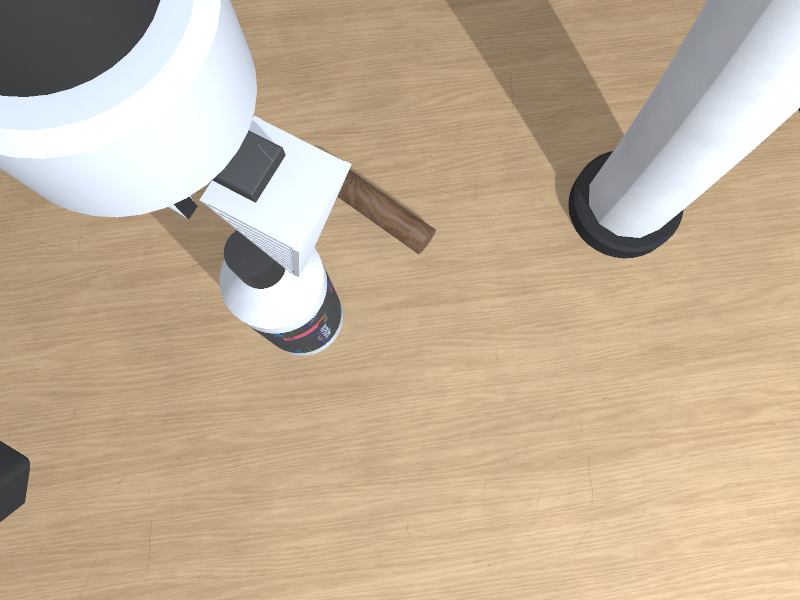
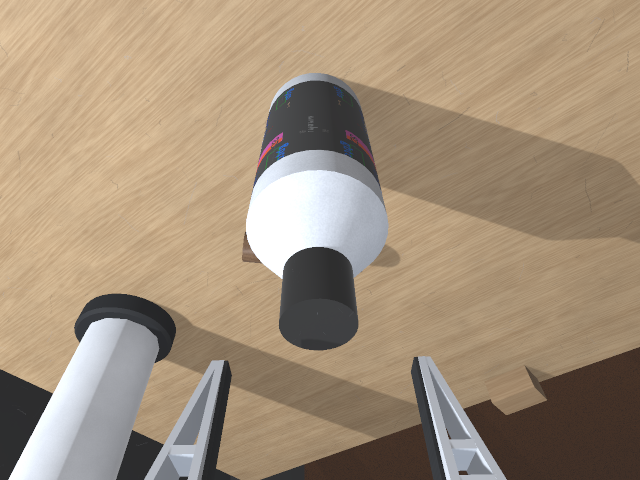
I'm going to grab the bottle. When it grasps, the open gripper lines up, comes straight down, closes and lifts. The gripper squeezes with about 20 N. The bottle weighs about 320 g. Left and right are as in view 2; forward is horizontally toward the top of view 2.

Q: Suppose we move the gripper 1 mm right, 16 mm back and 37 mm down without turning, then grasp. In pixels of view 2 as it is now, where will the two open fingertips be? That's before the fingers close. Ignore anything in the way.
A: [250, 312] and [391, 310]

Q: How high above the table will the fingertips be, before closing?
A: 156 mm

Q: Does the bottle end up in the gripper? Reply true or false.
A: false
